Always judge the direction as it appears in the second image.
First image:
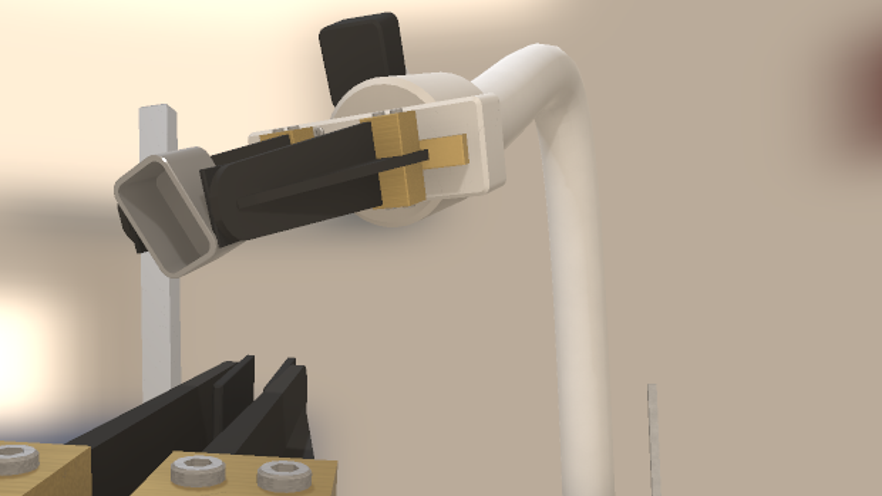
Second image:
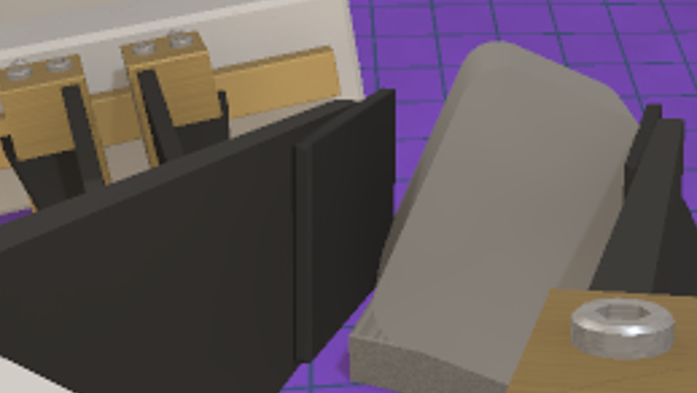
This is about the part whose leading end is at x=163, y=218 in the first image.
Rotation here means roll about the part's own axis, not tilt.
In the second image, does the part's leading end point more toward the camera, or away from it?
away
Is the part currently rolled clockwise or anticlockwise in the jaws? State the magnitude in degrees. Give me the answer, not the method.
clockwise, 22 degrees
